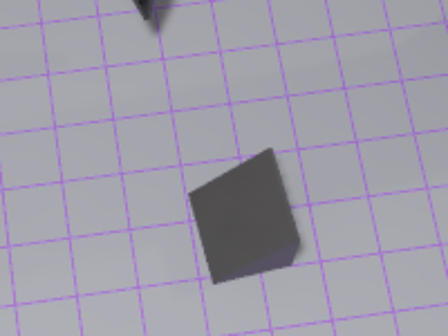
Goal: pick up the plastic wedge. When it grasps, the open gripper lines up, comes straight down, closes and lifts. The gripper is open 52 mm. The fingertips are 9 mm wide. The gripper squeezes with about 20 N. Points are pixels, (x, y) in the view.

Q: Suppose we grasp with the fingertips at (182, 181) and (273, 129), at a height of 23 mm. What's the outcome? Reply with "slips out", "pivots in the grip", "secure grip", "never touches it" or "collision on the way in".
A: never touches it
